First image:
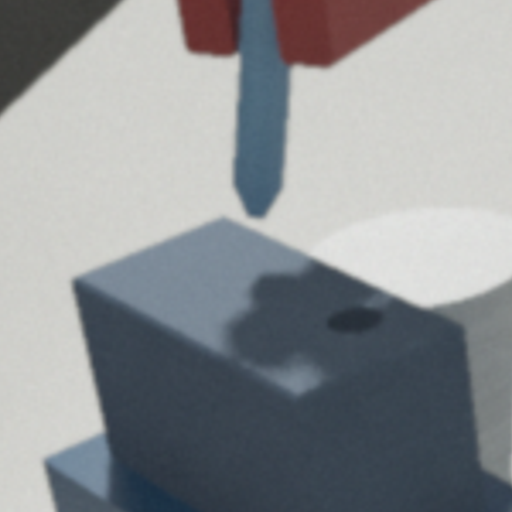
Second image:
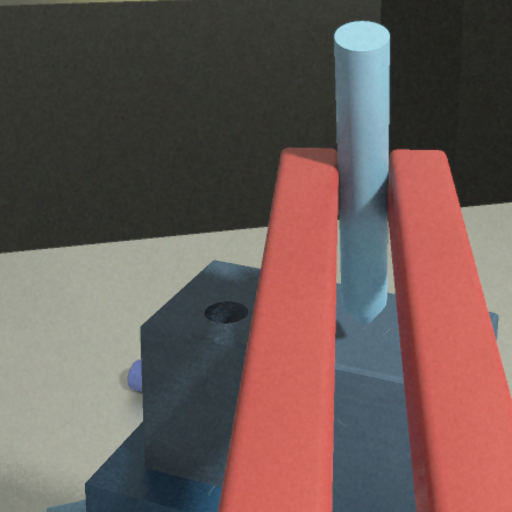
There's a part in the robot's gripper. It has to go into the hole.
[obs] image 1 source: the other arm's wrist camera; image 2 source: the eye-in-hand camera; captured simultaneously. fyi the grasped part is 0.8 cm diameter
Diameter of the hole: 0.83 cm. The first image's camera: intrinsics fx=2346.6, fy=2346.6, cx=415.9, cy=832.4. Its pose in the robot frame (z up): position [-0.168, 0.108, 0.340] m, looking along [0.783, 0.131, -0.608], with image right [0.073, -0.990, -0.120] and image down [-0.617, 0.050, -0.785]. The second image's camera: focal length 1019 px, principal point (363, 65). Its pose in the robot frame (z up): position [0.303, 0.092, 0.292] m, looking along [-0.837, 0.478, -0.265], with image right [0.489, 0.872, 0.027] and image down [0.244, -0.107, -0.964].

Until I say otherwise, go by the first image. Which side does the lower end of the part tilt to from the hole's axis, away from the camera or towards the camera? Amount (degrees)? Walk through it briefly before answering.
If it were straight, the part would be seen about 68° from end-on
It's seen about 81° from end-on
Its tail end leans 81 - 68 = 13° away from the camera, so its lower end points towards the camera
=> towards, 13°
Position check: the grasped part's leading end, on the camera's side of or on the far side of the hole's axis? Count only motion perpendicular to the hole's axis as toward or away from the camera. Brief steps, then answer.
The first image: lower end at (255, 218), hole at (355, 320)
The second image: lower end at (364, 317), hole at (226, 312)
Let g be the gap along the axis, d the offset away from the first image's camera, and s the offset to the right in the first image
s ≈ -12.1 mm
In the first image it looks 17.0 mm out along the axis: 0.91 g + 0.42 d + 0.01 s = 17.0
In the second image it looks -2.0 mm out along the axis: 0.87 g - 0.41 d - 0.26 s = -2.0
Solving: g = 6.6 mm, d = 26.5 mm
=> far side
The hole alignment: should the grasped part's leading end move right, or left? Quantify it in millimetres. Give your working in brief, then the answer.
Lower end at (255, 218), hole at (355, 320)
Gap along the axis ≈ 6.6 mm
Pushed straight in, it lands at (262, 258)
Its miss has a component of 82.0 px left
Scale that way ≈ 6.77 px/mm
Offset = 82.0 / 6.77 = 12.1 mm
=> right, 12.1 mm
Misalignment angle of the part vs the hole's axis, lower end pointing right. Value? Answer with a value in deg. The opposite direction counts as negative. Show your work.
Lower end at (255, 218)
20 mm back along its center line: (264, 79)
If it were straight, that would be at (233, 87)
The difference has a component of 31.8 px right
At about 6.84 px/mm, that's 31.8 / 6.84 = 4.6 mm
Its tail end leans asin(4.6 / 20) = 13° that way, so its lower end points left
=> -13
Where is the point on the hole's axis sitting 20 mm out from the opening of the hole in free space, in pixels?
(336, 187)
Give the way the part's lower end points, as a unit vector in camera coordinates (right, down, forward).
[-0.09, 0.92, 0.39]
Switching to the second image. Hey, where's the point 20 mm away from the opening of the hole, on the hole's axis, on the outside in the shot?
(225, 214)
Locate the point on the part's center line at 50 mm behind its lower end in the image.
(362, 88)
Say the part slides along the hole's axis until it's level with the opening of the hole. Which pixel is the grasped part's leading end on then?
(363, 351)
